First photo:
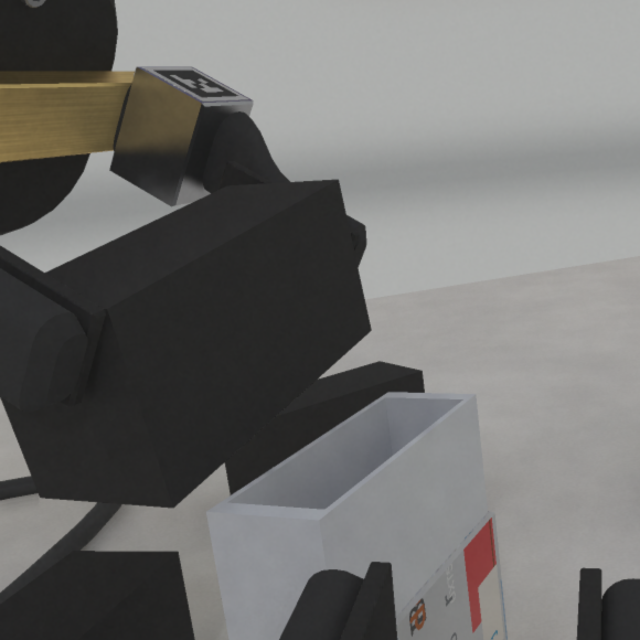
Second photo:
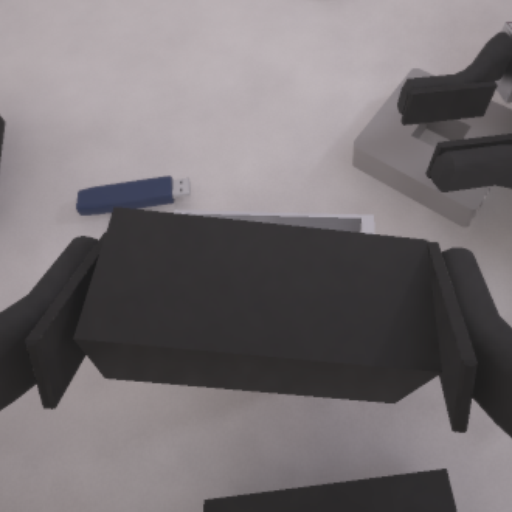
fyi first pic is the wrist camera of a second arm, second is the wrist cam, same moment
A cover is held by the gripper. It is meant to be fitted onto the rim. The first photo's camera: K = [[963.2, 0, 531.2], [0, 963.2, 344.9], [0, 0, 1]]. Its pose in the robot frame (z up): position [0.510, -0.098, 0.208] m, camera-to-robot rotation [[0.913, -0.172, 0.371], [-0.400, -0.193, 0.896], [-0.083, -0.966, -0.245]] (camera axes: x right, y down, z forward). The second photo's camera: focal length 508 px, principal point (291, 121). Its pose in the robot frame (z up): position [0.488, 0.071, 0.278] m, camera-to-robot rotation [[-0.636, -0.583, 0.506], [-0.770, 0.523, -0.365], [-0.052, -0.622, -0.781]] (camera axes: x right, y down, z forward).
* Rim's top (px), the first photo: (360, 444)
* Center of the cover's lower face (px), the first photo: (228, 404)
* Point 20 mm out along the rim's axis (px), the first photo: (343, 320)
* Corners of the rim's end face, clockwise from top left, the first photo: (205, 511), (388, 392), (475, 394), (319, 520)
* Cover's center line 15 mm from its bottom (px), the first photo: (203, 319)
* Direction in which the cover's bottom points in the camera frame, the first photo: [0.13, 0.91, 0.39]
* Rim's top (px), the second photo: (270, 243)
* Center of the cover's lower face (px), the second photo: (257, 332)
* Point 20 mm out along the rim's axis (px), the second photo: (262, 204)
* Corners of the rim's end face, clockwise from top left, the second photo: (174, 209), (373, 214), (377, 280), (160, 272)
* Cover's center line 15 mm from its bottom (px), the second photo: (262, 310)
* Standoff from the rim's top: 0.60 cm
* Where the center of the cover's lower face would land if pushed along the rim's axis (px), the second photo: (260, 340)
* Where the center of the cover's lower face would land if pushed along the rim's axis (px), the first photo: (234, 438)
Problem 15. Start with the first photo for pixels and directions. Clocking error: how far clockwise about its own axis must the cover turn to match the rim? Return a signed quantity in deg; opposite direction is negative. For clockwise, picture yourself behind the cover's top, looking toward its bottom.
0
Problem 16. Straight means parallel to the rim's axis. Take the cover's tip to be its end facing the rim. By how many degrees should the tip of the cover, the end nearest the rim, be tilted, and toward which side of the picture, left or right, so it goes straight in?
5° to the left
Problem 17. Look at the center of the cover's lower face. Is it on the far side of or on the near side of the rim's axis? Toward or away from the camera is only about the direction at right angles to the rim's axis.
Far side
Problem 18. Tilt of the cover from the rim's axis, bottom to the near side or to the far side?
Far side
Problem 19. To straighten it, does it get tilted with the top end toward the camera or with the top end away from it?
Top away
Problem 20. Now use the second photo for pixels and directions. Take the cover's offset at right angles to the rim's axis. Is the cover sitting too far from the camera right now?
No
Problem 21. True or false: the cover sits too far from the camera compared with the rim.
False
